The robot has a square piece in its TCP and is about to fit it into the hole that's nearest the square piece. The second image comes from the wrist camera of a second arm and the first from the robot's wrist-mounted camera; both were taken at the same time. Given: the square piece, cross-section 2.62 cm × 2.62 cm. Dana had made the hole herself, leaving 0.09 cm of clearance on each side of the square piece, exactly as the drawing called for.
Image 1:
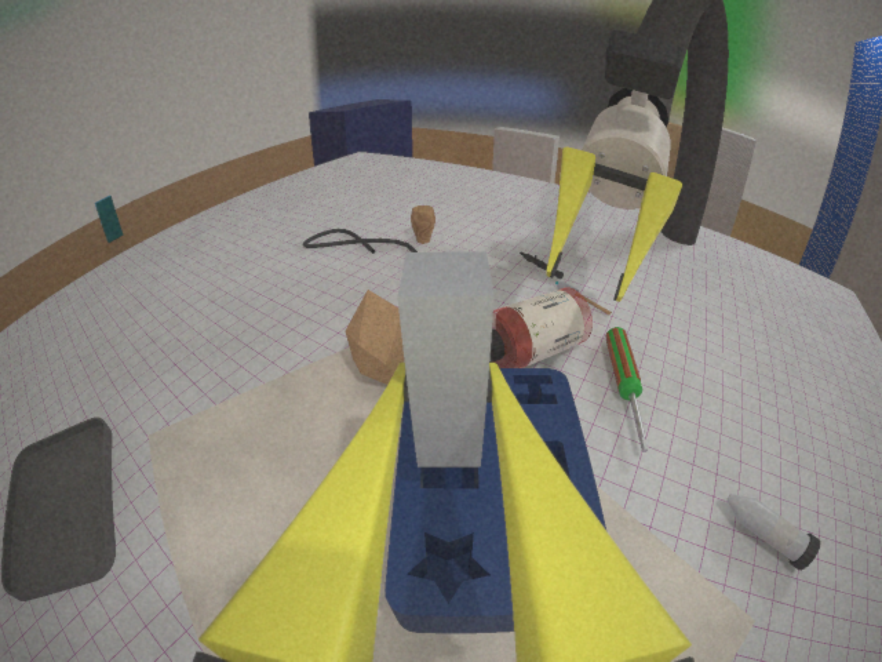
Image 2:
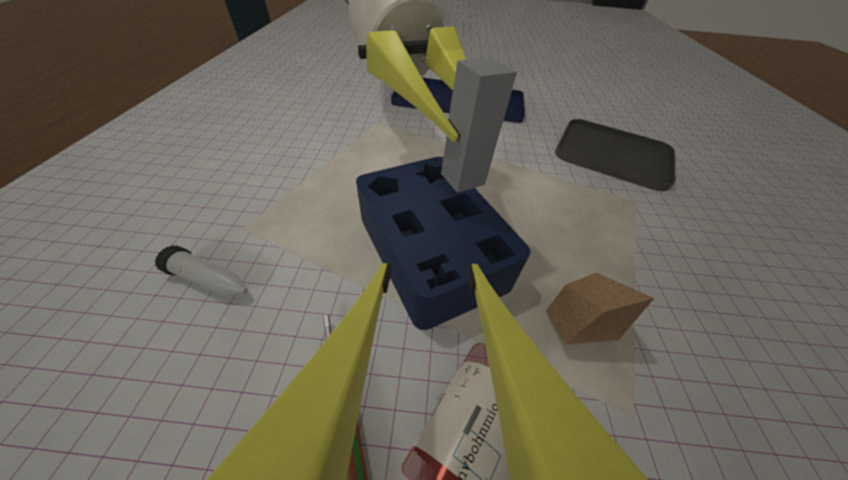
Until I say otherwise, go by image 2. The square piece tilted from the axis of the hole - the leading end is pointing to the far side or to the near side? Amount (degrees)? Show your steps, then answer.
If it were straight, the square piece would be seen about 54° from end-on
It's seen about 55° from end-on
Its tail end leans 55 - 54 = 1° to the far side, so its leading end points to the near side
Answer: 1° to the near side
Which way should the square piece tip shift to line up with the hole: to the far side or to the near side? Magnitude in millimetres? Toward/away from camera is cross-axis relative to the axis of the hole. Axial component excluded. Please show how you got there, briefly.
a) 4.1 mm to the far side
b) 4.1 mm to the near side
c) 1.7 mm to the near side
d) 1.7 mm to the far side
Image 2: leading end at (462, 179), hole at (460, 206)
Image 1: leading end at (449, 441), hole at (449, 464)
Let g be the gap along the axis, d the offset away from image 2's camera, and s the offset to the right in image 2
s ≈ -2.5 mm
In image 2 it looks 22.0 mm out along the axis: 0.75 g + 0.66 d = 22.0
In image 1 it looks 9.9 mm out along the axis: 0.54 g - 0.67 d + 0.5 s = 9.9
Solving: g = 25.7 mm, d = 4.1 mm
Answer: b
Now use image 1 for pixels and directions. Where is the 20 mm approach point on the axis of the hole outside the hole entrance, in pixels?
(450, 440)
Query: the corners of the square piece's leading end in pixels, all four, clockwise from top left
(420, 418), (477, 418), (480, 466), (417, 466)
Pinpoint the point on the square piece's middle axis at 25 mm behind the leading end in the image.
(448, 404)
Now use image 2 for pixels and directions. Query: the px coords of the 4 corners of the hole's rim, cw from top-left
(438, 200), (465, 192), (482, 212), (454, 221)
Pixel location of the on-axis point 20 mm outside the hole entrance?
(464, 188)
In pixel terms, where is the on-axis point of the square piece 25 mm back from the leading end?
(468, 152)
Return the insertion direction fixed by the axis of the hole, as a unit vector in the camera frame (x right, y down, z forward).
[-0.05, 0.66, 0.75]
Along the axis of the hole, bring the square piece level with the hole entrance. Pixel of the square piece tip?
(458, 202)
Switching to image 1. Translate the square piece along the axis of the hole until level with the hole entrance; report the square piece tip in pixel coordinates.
(448, 472)
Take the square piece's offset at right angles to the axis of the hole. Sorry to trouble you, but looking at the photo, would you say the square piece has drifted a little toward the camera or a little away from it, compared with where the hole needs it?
toward
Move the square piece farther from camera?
Yes
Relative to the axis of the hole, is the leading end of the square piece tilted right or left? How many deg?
2° right
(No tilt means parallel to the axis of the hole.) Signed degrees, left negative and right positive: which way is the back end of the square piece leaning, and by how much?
-2°
